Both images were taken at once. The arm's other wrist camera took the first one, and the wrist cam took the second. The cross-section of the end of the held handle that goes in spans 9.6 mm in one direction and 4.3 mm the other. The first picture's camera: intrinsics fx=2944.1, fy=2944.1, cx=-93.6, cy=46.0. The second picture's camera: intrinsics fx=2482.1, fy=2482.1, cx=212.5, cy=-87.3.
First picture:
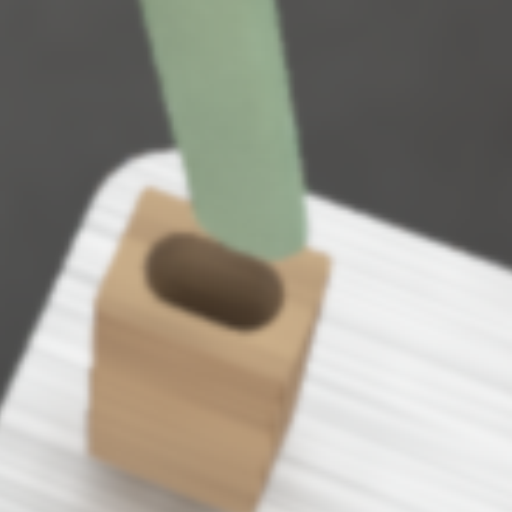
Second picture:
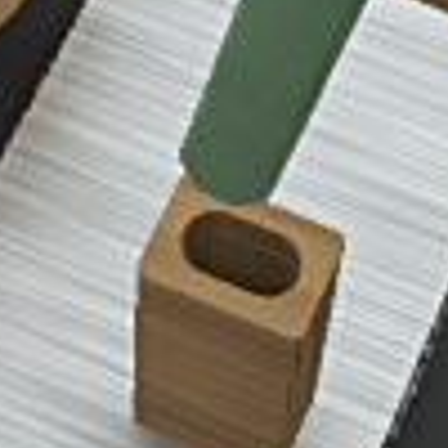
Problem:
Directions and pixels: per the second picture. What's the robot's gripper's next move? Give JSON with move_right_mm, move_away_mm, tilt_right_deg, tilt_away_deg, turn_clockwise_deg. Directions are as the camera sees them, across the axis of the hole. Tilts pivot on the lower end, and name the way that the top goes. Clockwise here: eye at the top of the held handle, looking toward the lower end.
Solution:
{"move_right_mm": 2.8, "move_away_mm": -0.9, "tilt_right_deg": -8, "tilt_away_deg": 0, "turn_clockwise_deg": -1}
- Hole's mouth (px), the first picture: (213, 281)
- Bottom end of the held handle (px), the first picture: (255, 240)
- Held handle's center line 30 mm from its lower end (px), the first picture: (223, 82)
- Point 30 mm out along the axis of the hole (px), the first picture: (236, 140)
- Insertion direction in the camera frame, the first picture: [0.04, 0.43, 0.90]
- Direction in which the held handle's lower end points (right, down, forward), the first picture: [0.18, 0.44, 0.88]
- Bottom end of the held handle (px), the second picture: (219, 186)
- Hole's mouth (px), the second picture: (241, 253)
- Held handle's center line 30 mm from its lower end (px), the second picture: (285, 37)
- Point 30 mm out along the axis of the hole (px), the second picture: (257, 110)
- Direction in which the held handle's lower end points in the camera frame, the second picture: [-0.18, 0.51, 0.84]
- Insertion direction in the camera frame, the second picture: [-0.04, 0.53, 0.85]
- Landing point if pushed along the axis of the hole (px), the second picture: (214, 241)
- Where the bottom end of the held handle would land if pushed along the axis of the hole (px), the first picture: (245, 294)
